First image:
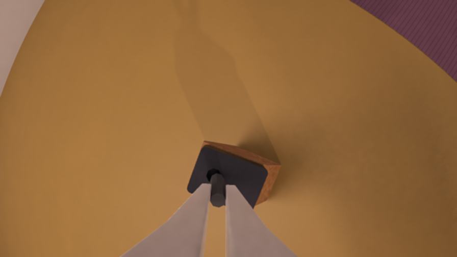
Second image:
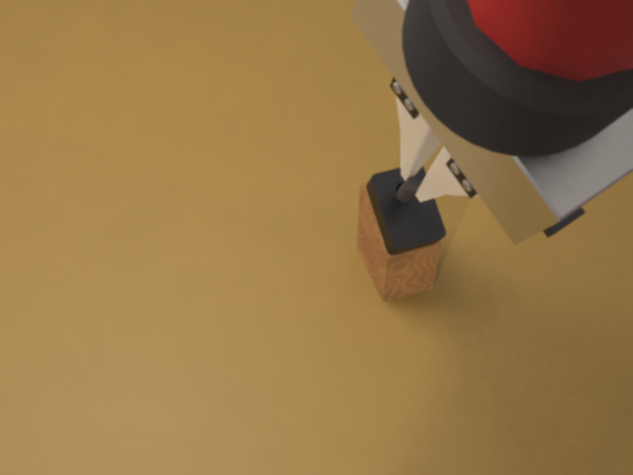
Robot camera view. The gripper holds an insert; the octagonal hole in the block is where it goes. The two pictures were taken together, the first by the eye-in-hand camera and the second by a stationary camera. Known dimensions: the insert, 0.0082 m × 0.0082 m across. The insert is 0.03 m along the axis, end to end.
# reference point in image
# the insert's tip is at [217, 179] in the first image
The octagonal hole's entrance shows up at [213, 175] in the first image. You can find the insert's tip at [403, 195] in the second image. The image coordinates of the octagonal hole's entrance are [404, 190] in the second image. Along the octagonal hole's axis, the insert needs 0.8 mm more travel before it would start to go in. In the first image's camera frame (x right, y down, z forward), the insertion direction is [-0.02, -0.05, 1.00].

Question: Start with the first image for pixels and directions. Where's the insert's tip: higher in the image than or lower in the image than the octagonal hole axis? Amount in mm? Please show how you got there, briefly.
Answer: Leading end at [217, 179], octagonal hole at [213, 175]
Gap along the axis ≈ 0.8 mm
Pushed straight in, it lands at [217, 179]
Its miss has a component of 3.5 px down in the image
Scale that way ≈ 1.49 px/mm
Offset = 3.5 / 1.49 = 2.3 mm
Answer: 2.3 mm lower
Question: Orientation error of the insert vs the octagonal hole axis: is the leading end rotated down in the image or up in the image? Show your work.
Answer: Leading end at [217, 179]
30 mm back along its center line: [218, 200]
If it were straight, that would be at [216, 193]
The difference has a component of 7.3 px down in the image
At about 1.75 px/mm, that's 7.3 / 1.75 = 4.2 mm
Its rear end leans asin(4.2 / 30) = 8° that way, so its leading end points up in the image
Answer: up
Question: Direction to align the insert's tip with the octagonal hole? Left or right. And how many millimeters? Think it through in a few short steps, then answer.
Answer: Leading end at [217, 179], octagonal hole at [213, 175]
Gap along the axis ≈ 0.8 mm
Pushed straight in, it lands at [217, 179]
Its miss has a component of 3.4 px right
Scale that way ≈ 1.54 px/mm
Offset = 3.4 / 1.54 = 2.2 mm
Answer: 2.2 mm left
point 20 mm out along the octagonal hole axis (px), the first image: [212, 183]
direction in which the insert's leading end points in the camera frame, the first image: [-0.06, -0.18, 0.98]
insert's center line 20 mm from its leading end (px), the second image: [410, 187]
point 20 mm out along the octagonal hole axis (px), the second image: [413, 178]
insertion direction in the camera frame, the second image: [-0.14, 0.24, 0.96]
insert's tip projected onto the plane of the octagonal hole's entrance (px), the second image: [403, 195]
